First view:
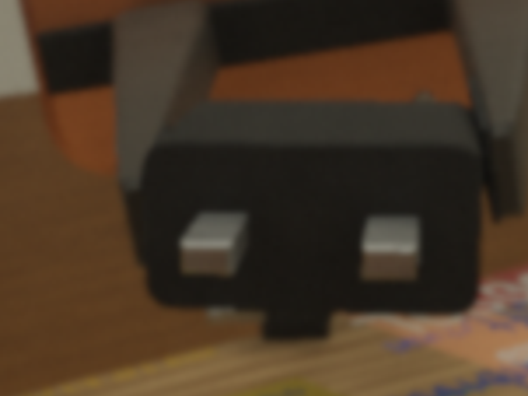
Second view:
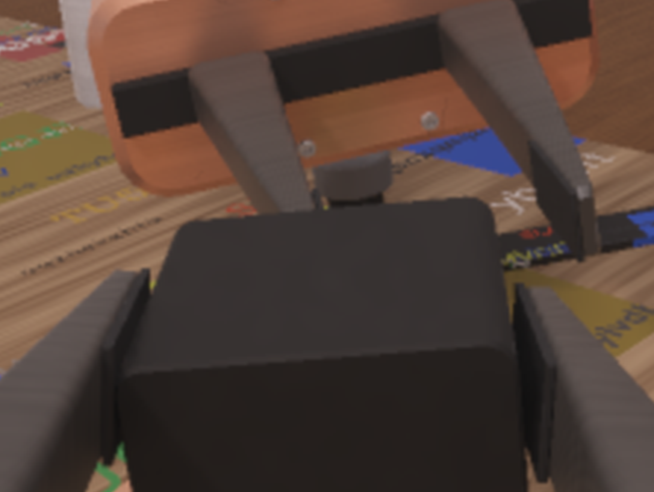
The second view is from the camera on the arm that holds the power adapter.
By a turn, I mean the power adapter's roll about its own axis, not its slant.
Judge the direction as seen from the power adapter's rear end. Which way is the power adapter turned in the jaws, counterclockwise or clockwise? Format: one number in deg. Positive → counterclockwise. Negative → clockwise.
9

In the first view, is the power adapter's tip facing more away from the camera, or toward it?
toward

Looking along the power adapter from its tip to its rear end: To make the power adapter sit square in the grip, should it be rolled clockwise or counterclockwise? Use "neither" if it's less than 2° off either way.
counterclockwise
